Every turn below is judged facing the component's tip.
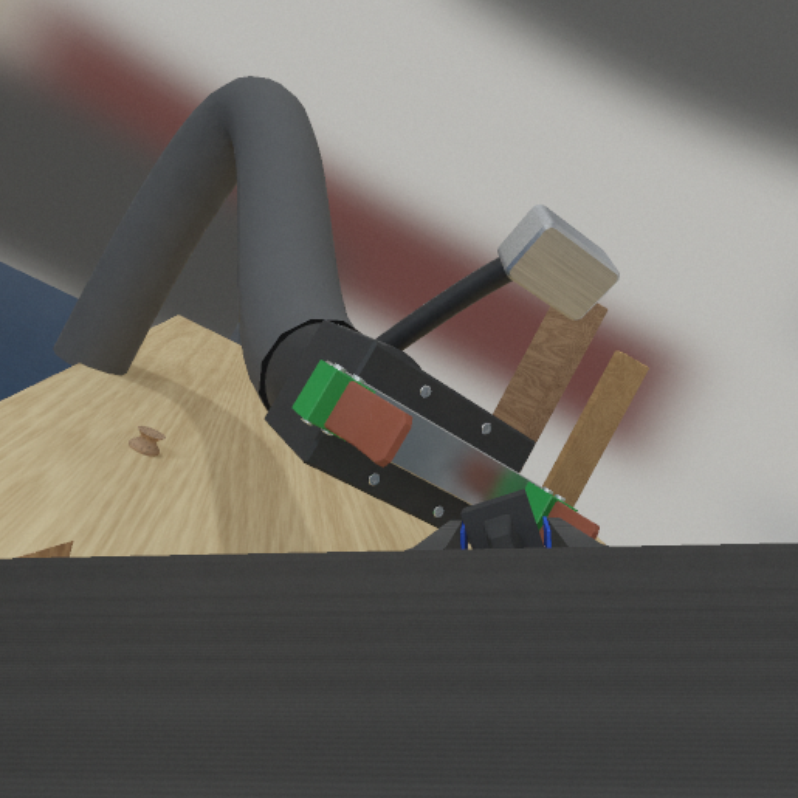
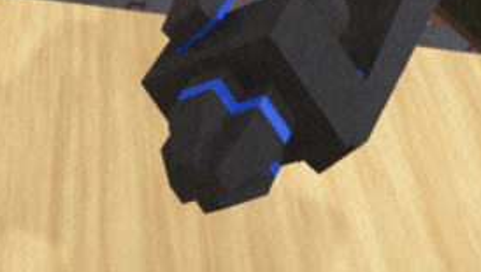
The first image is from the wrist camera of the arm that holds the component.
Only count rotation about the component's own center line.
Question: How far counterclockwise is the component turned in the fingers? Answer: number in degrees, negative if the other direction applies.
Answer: -15.9
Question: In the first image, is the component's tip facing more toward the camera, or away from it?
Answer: Away
